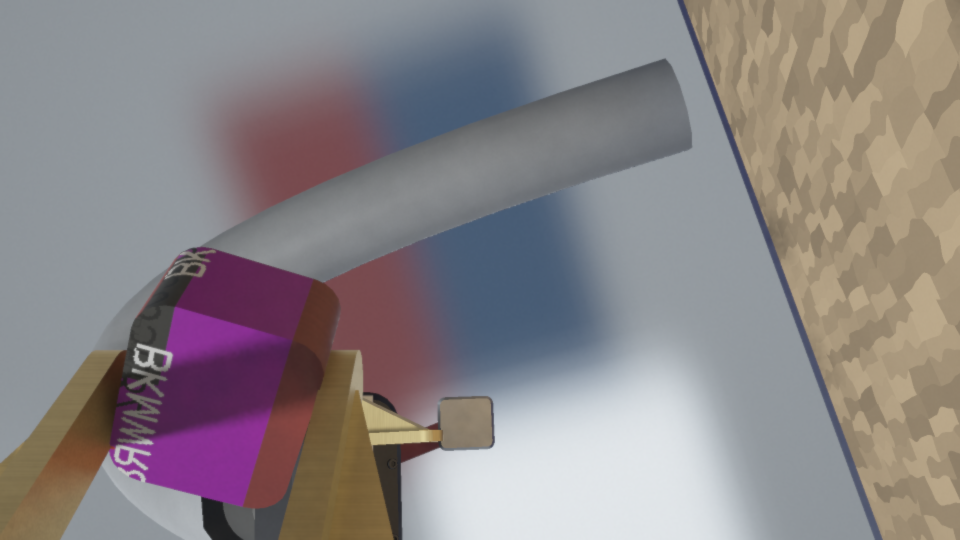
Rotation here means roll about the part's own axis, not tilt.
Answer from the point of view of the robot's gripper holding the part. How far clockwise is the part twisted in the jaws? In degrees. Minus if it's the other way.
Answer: 20
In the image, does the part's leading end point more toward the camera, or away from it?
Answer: away
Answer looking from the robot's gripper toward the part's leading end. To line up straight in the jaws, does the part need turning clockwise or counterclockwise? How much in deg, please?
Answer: 20° counterclockwise
